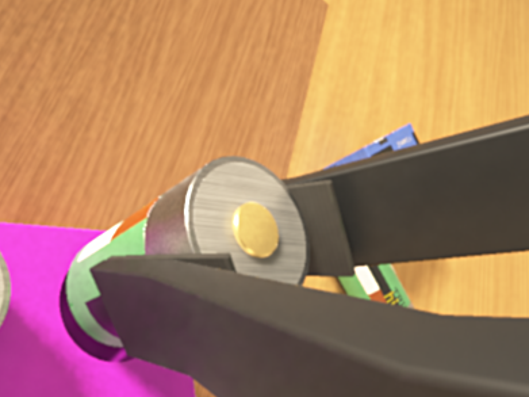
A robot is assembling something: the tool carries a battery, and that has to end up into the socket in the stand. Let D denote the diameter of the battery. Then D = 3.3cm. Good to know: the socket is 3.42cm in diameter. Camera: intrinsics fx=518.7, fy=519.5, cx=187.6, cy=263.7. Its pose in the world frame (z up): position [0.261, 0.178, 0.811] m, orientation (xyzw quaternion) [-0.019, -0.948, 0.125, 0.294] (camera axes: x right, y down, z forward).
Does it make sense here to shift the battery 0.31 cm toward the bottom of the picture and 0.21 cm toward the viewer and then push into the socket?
Yes. It's already straight, so go ahead.
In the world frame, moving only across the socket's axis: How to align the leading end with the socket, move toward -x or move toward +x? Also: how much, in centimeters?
+x, 0.08 cm
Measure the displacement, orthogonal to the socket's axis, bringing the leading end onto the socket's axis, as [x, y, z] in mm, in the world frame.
[0.8, 3.7, 0.0]
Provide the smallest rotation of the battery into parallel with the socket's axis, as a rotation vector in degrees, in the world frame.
[0, 0, 0]
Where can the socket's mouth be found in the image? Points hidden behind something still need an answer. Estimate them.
(114, 304)
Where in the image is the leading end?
(119, 291)
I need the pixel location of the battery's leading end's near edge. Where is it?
(71, 311)
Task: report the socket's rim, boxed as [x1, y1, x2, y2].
[59, 249, 163, 362]
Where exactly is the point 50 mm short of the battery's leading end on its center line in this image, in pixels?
(221, 245)
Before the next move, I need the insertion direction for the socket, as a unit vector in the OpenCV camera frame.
[-0.55, 0.25, 0.80]
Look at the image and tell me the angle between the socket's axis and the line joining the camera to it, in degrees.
28.1°
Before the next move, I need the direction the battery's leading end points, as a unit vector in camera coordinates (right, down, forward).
[-0.56, 0.24, 0.80]
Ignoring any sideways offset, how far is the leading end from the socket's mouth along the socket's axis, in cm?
0.23 cm
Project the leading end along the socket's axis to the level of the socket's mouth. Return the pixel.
(115, 292)
